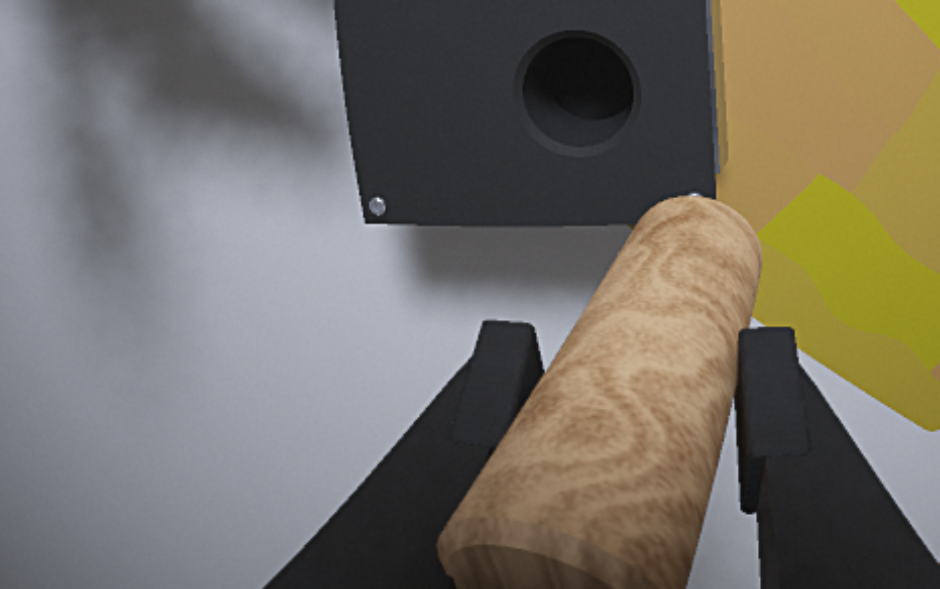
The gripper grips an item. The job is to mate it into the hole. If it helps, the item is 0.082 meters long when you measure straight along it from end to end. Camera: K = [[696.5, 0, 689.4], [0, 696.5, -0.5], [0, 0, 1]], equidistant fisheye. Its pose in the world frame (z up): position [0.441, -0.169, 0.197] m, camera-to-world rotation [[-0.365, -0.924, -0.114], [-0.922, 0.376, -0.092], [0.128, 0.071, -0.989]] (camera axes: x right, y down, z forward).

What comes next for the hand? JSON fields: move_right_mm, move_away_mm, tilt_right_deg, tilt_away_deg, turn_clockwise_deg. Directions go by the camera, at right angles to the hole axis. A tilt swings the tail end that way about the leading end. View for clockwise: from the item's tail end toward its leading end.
{"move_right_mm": -33.9, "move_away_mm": -14.6, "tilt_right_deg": 10, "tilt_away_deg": -7, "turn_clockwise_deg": 0}
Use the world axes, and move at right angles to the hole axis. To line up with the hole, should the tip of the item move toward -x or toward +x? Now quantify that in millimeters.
+x, 32 mm
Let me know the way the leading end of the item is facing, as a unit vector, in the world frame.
[-0.05, -0.32, -0.95]
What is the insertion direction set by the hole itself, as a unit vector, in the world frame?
[-0.04, -0.12, -0.99]
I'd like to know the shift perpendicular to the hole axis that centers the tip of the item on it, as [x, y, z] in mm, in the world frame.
[32.0, 18.2, -3.5]
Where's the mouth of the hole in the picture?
[576, 94]
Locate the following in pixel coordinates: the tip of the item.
[697, 251]
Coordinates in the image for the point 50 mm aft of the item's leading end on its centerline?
[628, 421]
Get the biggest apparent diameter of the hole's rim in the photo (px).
114 px
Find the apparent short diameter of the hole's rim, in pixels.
108 px
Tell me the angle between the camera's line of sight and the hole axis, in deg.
15°
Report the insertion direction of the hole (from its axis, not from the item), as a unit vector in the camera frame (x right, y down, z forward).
[0.00, -0.08, 1.00]
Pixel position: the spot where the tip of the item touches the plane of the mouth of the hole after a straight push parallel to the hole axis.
[695, 186]
